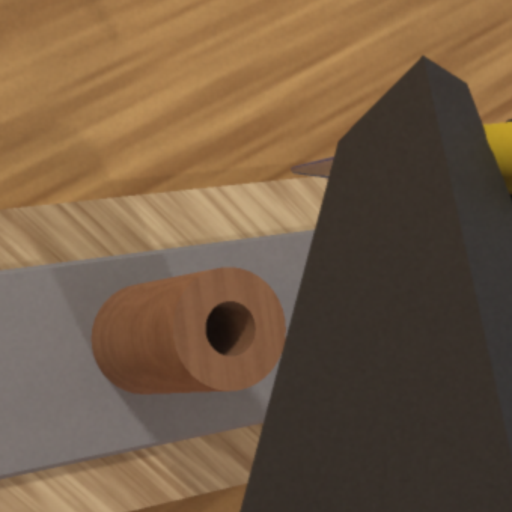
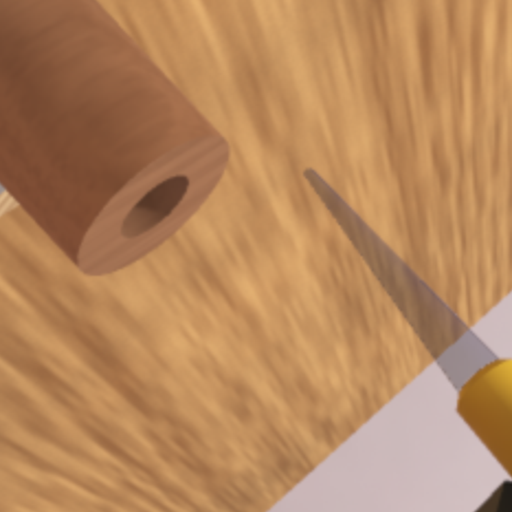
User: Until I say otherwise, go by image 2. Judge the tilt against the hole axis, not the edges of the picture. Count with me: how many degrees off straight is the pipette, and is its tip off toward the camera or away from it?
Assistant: 8 degrees, away from the camera.
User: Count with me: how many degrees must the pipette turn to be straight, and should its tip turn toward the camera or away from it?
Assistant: 8 degrees, toward the camera.
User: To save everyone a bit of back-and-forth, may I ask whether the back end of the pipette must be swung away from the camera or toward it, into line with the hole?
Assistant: Away
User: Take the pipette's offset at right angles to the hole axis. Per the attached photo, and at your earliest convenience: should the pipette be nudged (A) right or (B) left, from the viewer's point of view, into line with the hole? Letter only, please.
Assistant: B
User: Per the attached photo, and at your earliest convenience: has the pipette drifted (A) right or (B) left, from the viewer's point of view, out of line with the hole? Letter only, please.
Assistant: A
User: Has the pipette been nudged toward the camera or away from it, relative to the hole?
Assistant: Away from it
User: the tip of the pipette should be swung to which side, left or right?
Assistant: left
